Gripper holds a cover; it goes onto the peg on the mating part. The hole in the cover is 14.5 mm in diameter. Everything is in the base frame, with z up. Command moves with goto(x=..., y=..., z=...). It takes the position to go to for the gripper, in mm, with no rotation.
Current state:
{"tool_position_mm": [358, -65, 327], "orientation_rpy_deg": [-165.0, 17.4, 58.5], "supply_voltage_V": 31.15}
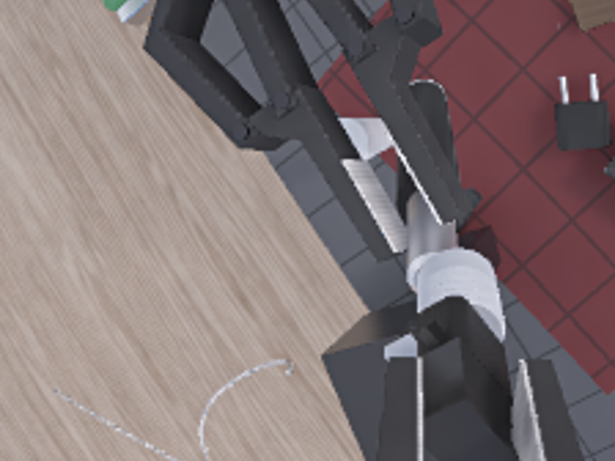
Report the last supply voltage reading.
31.15 V
